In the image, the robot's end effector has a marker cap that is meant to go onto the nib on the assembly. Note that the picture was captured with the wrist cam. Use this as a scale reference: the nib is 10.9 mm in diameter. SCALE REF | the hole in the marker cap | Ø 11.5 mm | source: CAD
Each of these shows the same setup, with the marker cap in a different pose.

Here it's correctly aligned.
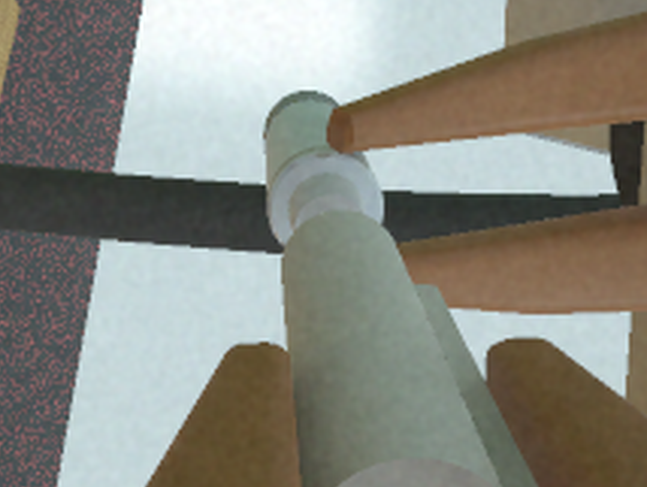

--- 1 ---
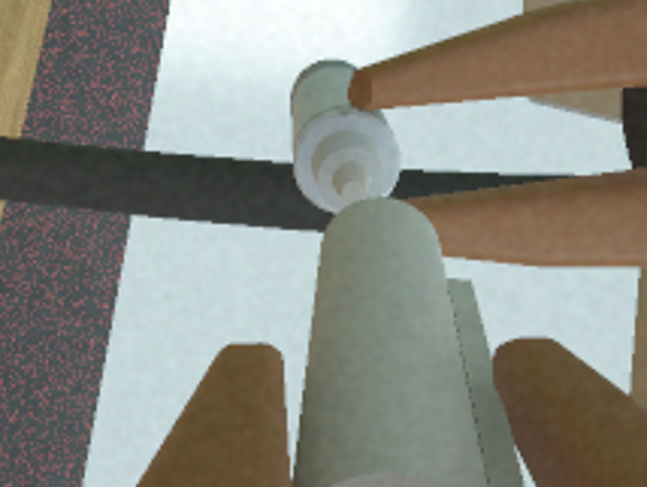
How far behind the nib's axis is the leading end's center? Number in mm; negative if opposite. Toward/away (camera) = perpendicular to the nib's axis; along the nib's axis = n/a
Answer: 2.1
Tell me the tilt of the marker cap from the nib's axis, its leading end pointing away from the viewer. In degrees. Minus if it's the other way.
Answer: -1
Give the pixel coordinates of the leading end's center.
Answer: (380, 252)
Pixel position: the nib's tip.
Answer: (353, 192)
